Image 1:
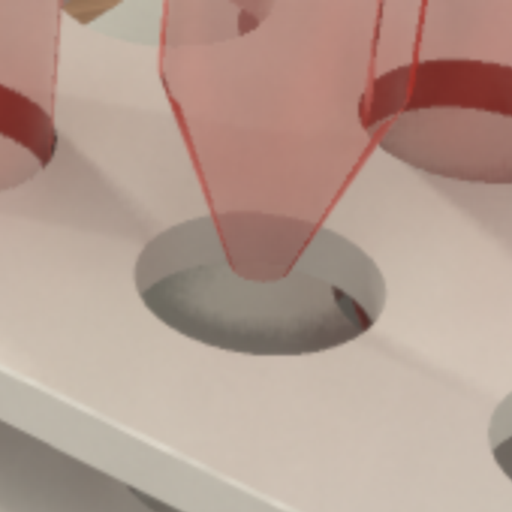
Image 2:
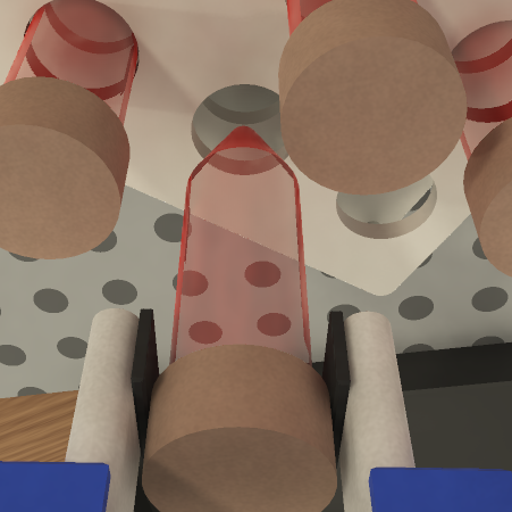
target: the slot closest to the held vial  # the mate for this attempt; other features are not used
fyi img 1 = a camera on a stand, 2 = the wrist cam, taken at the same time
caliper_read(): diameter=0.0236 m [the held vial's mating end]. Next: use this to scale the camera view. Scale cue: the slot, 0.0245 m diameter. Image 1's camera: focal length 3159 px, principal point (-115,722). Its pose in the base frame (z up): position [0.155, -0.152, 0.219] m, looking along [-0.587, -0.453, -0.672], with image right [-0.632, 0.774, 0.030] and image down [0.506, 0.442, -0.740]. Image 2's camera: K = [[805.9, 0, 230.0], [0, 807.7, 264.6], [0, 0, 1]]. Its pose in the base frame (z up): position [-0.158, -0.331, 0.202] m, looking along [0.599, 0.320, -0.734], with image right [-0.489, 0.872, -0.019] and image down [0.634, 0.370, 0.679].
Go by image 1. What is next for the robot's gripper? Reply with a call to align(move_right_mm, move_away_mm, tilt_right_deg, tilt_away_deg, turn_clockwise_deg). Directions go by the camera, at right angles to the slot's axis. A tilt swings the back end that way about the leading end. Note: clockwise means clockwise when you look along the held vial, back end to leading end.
align(0.2, 0.1, 0, 0, 0)
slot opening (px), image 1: (260,282)
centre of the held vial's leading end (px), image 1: (259,265)
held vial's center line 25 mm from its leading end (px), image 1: (290,35)
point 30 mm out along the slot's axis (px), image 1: (296,5)
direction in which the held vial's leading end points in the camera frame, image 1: [-0.03, 0.74, 0.67]
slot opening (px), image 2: (244,131)
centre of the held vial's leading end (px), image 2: (243,136)
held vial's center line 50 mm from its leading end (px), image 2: (241,292)
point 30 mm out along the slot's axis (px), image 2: (243,215)
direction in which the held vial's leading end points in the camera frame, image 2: [0.02, -0.68, 0.73]
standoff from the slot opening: 2.0 mm
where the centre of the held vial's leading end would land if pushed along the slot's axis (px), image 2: (243,132)
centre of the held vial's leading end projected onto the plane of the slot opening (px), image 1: (257,282)
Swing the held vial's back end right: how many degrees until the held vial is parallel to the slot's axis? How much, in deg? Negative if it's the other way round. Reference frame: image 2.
0.0
